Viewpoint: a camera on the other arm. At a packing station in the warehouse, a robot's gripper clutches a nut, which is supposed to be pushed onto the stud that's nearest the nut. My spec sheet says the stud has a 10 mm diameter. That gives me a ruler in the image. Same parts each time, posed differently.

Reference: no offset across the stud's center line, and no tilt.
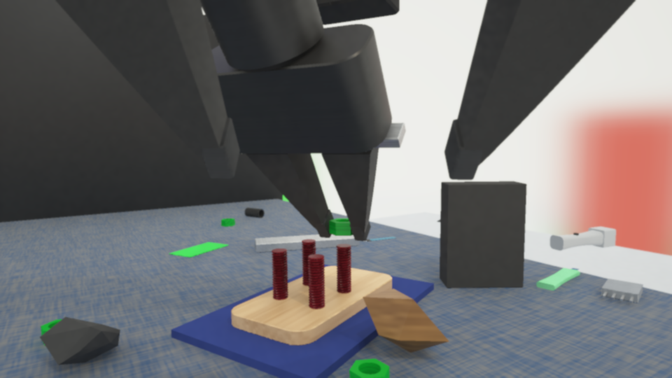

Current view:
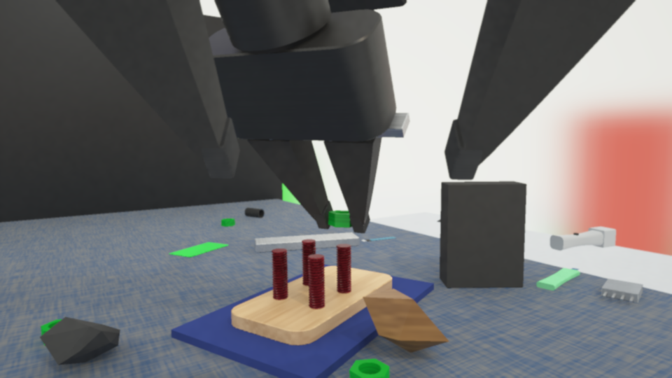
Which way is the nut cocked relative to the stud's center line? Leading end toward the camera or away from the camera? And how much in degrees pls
0°
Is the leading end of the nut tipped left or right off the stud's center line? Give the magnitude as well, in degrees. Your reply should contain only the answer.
left, 2°

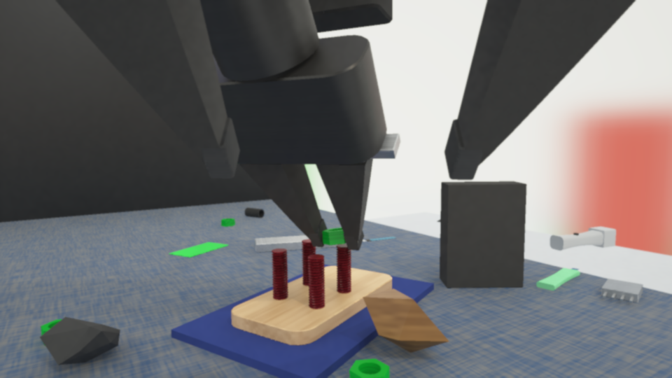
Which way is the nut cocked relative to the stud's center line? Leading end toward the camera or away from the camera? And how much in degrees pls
toward, 4°
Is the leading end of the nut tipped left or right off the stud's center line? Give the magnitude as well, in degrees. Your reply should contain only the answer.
right, 6°

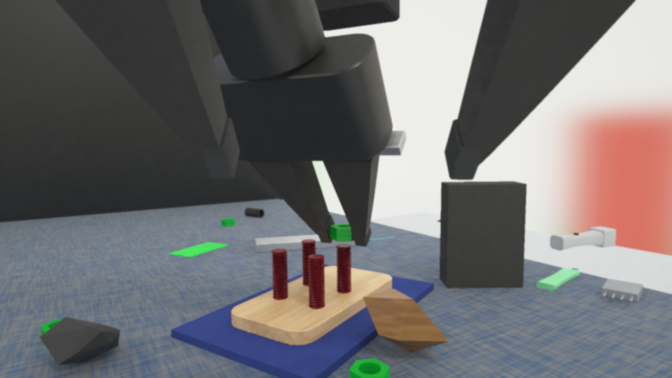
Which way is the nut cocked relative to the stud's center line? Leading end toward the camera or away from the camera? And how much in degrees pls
0°
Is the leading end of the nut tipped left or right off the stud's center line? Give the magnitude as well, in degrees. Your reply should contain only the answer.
0°

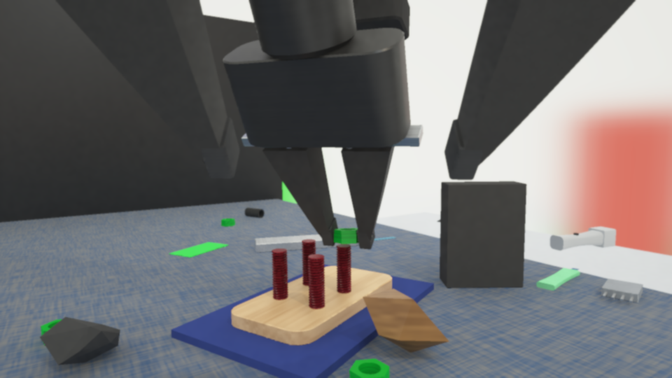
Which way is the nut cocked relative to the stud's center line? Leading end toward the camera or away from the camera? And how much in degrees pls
toward, 6°
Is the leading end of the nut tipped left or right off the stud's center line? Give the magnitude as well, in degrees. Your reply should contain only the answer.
right, 1°
